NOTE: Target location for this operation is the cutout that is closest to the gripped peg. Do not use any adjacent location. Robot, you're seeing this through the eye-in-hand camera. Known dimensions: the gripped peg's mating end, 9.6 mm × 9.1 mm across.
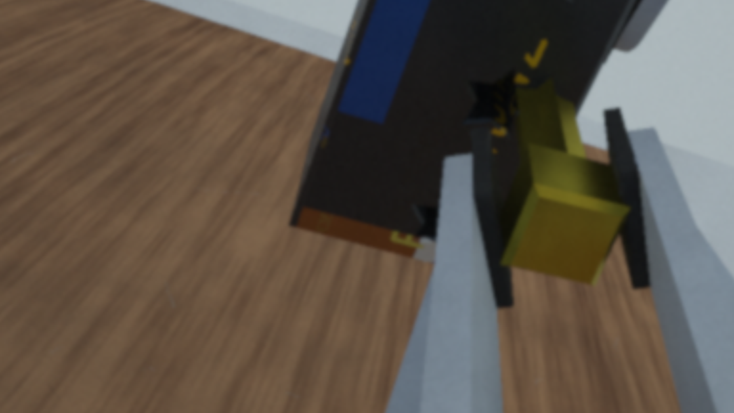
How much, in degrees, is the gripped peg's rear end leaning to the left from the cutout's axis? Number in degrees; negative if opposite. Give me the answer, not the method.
-1
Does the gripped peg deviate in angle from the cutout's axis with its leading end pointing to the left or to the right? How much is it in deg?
Left, 1 deg
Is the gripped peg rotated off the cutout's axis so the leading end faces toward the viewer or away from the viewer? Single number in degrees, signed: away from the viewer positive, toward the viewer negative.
+3
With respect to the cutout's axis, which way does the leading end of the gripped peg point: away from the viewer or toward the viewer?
Away
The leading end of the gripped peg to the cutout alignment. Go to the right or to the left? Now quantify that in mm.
Left, 6.7 mm
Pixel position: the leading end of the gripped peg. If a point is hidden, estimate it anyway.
(540, 102)
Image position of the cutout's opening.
(498, 103)
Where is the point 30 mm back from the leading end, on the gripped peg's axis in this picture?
(562, 219)
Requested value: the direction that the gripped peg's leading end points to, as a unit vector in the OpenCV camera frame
[-0.05, -0.41, 0.91]
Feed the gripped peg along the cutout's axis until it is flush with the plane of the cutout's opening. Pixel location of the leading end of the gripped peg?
(540, 96)
